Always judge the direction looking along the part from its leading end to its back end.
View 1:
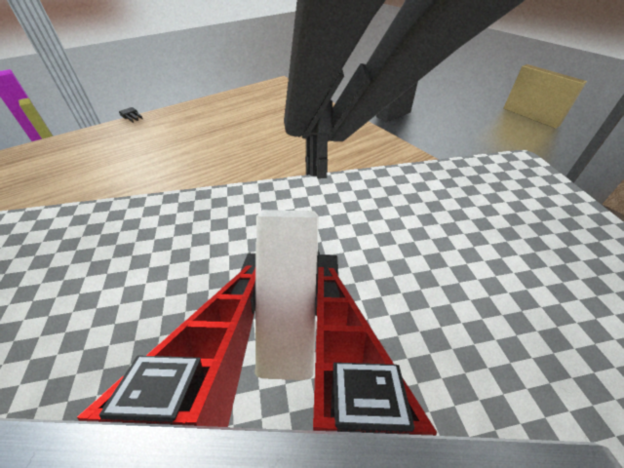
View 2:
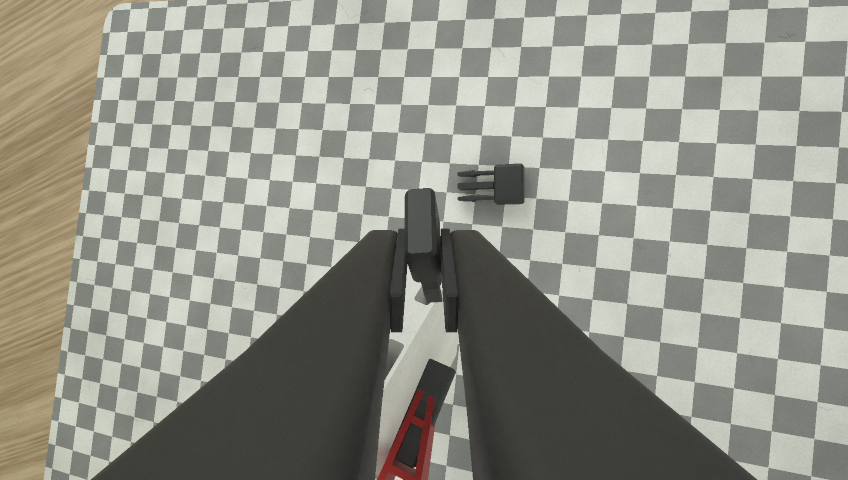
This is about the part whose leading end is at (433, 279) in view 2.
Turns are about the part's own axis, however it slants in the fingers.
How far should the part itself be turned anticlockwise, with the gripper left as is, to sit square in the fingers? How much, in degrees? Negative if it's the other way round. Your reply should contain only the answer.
1
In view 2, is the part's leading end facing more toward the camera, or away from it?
away
